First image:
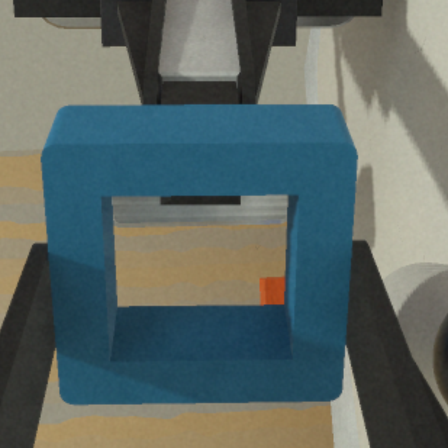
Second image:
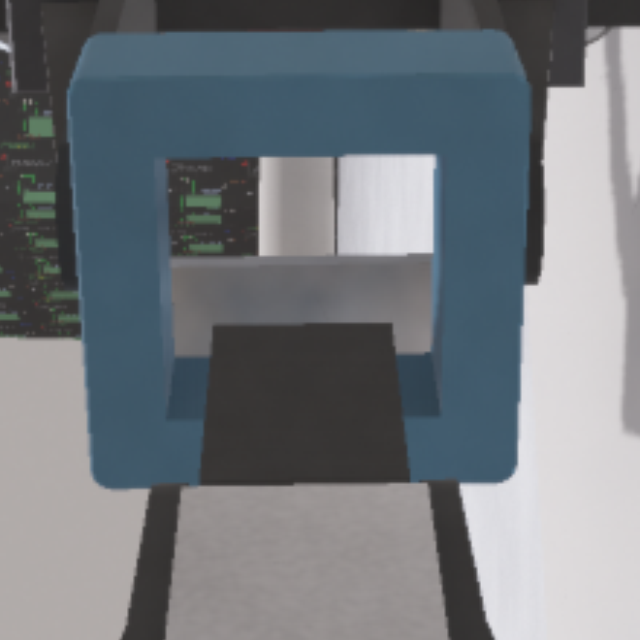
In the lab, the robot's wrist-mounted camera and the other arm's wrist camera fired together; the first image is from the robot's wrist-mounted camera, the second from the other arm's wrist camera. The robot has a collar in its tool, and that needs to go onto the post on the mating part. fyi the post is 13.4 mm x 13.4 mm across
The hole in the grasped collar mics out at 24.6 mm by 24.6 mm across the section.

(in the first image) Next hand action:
It's lined up and straight, so guide it straight on.
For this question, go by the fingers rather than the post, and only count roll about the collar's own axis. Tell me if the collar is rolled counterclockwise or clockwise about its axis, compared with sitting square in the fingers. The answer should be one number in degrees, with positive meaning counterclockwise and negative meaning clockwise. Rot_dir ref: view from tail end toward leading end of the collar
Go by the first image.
0
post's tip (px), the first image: [200, 173]
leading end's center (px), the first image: [200, 231]
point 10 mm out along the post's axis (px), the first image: [200, 200]
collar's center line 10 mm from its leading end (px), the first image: [200, 266]
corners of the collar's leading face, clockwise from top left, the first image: [54, 104], [343, 103], [329, 344], [72, 347]
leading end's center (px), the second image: [302, 291]
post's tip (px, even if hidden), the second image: [303, 393]
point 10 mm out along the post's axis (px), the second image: [302, 340]
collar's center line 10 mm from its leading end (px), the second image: [301, 249]
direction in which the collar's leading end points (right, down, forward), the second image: [0.03, 0.41, -0.91]
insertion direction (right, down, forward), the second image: [0.03, 0.41, -0.91]
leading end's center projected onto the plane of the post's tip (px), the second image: [303, 393]
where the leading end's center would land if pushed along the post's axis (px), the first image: [200, 173]
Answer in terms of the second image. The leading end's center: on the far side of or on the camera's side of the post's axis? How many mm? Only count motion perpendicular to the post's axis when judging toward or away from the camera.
0.0 mm
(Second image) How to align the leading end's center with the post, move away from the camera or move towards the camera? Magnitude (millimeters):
0.0 mm
